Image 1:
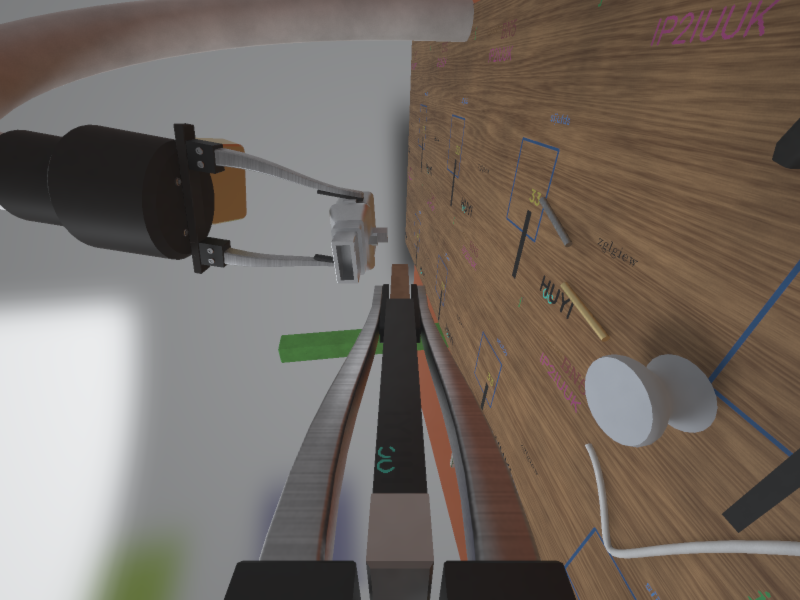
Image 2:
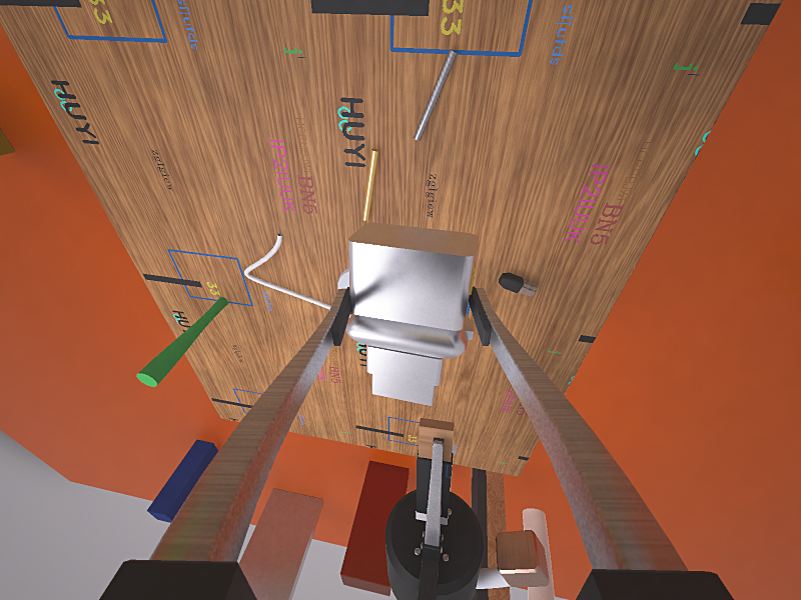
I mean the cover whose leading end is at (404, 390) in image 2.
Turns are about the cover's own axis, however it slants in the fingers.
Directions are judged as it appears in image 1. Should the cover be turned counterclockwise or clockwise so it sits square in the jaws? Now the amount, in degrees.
clockwise, 12 degrees

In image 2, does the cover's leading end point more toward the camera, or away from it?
away

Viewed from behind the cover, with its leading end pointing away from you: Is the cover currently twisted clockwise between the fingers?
yes

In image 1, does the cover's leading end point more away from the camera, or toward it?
toward

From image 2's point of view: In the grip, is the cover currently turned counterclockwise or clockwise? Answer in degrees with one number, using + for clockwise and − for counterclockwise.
12
